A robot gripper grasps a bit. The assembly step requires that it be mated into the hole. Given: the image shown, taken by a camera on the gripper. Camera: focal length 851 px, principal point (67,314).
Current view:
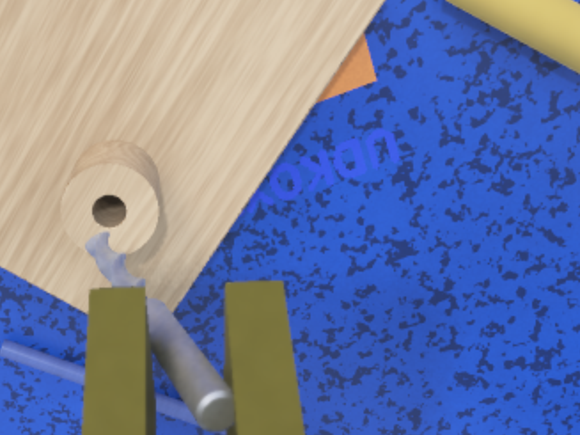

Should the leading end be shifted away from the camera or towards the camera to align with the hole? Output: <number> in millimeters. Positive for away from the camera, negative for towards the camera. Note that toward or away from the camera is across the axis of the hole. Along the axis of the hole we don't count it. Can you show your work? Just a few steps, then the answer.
Leading end at (97,240), hole at (109,211)
Gap along the axis ≈ 24.9 mm
Pushed straight in, it lands at (107,195)
Its miss has a component of 15.4 px towards the camera
Scale that way ≈ 5.0 px/mm
Offset = 15.4 / 5.0 = 3.1 mm
Final answer: 3.1

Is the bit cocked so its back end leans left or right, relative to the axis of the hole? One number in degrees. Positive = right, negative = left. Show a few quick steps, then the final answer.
Leading end at (97,240)
50 mm back along its center line: (187,368)
If it were straight, that would be at (63,395)
The difference has a component of 115.7 px right
At about 8.97 px/mm, that's 115.7 / 8.97 = 12.9 mm
Its back end leans asin(12.9 / 50) = 15° that way, so its leading end points left
Final answer: 15
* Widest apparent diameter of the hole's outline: 34 px
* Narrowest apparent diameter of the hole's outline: 33 px
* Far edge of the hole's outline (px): (106,227)
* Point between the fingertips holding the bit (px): (186,337)
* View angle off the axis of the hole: 19°
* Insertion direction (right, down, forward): [0.11, -0.42, 0.90]
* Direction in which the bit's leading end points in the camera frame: [-0.17, -0.36, 0.92]
